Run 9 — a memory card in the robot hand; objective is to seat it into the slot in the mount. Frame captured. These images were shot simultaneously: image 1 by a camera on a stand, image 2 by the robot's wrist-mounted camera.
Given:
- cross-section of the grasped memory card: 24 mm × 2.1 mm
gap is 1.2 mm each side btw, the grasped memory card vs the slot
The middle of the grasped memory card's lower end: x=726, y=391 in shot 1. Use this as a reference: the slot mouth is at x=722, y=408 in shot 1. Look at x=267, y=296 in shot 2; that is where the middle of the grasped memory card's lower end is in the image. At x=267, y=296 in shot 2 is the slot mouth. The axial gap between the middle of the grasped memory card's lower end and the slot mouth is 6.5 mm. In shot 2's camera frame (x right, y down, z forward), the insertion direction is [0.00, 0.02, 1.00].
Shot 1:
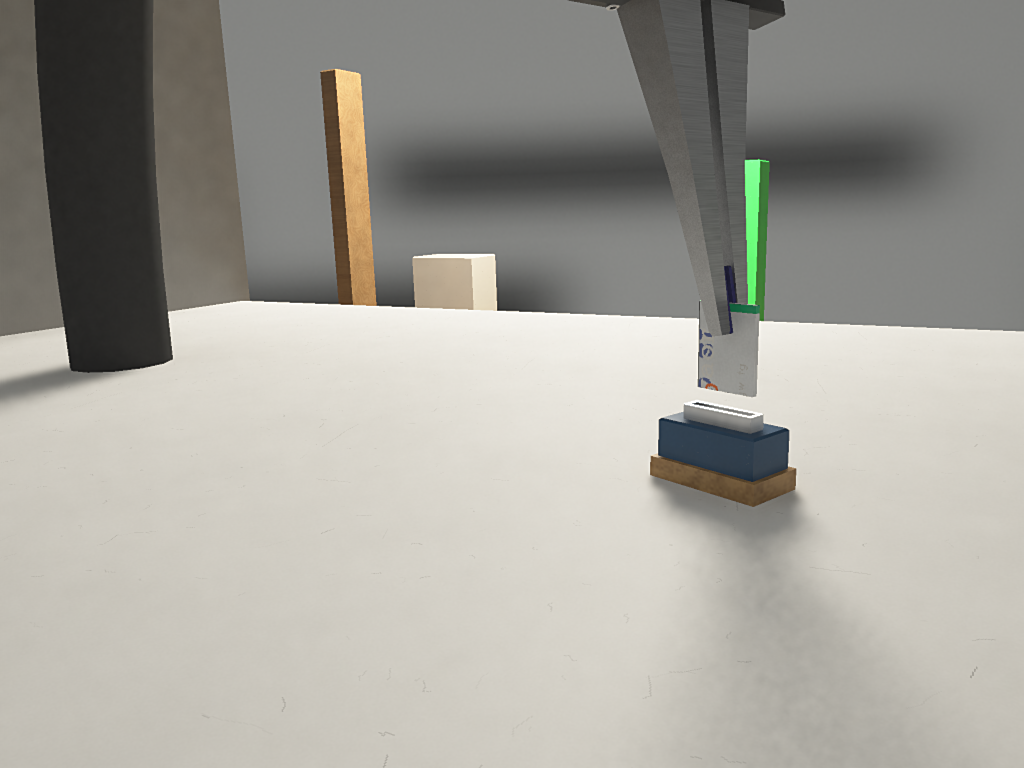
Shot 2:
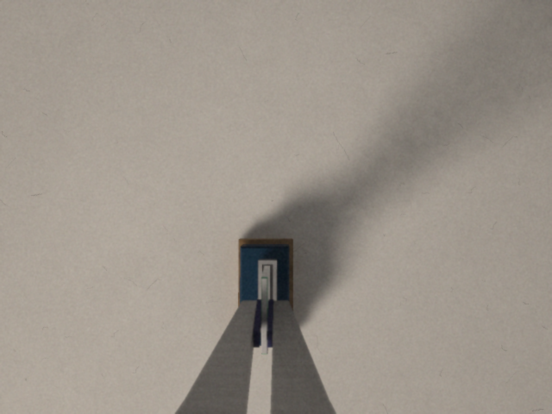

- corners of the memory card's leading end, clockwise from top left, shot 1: x=697, y=387, x=701, y=386, x=756, y=396, x=753, y=397
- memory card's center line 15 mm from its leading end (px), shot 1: x=727, y=350
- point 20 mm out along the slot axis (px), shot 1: x=723, y=354
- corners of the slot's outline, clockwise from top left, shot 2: x=262, y=264, x=272, y=264, x=272, y=328, x=262, y=328
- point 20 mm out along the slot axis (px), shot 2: x=266, y=307
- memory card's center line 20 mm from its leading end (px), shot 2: x=265, y=307
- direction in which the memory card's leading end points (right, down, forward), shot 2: [0.00, 0.02, 1.00]
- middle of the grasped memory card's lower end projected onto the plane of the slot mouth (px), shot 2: x=267, y=292
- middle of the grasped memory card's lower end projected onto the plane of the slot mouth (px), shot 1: x=725, y=409

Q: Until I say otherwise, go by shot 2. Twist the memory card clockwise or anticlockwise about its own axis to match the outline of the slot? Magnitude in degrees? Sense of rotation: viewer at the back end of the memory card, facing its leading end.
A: 0°

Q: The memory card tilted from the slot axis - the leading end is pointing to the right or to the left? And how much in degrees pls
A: 0°

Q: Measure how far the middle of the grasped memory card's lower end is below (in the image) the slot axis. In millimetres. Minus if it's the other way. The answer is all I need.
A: -1

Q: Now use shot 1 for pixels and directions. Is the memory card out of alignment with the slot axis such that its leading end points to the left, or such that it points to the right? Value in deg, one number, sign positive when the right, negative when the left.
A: 0
